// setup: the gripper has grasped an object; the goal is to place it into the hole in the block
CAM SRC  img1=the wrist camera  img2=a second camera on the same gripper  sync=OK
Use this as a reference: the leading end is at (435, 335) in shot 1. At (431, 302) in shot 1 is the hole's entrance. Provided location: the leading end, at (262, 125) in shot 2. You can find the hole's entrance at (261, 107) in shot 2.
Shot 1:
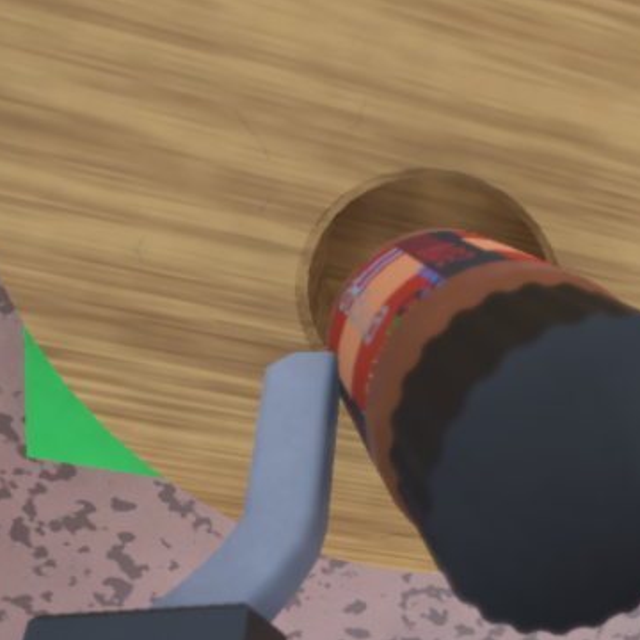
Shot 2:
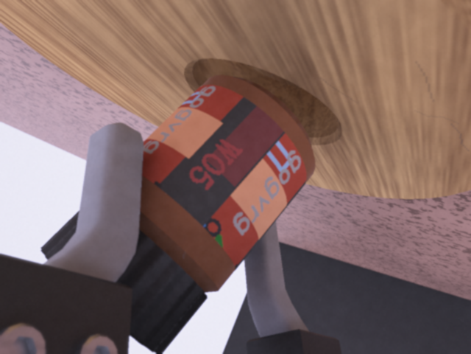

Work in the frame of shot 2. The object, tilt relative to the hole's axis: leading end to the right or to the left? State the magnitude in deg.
18° right

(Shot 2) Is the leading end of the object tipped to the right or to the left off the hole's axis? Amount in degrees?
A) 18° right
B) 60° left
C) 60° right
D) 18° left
A

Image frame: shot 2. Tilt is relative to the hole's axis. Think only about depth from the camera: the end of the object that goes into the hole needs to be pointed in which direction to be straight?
Toward the camera

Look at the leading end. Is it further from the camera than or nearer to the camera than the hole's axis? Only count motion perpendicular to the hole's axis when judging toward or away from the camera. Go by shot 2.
nearer

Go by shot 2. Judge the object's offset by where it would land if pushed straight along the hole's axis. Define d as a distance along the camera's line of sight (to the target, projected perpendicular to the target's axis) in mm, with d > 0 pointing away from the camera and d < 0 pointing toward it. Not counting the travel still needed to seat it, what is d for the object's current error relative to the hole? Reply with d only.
-3
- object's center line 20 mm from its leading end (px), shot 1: (487, 382)
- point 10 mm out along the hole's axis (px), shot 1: (426, 329)
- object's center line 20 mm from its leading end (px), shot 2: (198, 195)
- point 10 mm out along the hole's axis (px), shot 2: (243, 149)
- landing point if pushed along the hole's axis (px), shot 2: (270, 106)
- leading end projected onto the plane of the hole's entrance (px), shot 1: (437, 323)

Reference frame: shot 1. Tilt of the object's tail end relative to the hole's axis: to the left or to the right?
right

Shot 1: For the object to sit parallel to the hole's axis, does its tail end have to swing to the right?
no
